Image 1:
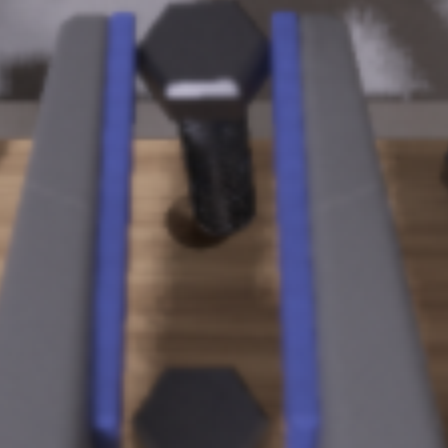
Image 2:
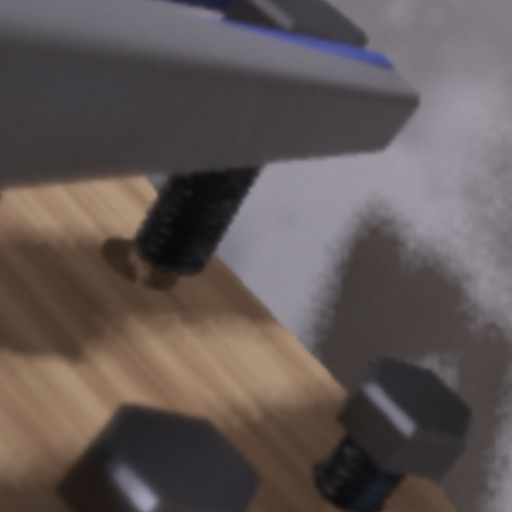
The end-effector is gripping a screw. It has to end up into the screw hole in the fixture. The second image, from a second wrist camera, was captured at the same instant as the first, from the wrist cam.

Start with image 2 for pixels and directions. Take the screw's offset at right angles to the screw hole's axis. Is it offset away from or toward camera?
Toward
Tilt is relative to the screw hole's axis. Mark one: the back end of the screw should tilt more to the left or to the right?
right
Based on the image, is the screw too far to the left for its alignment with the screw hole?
No
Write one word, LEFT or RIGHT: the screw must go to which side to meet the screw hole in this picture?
LEFT
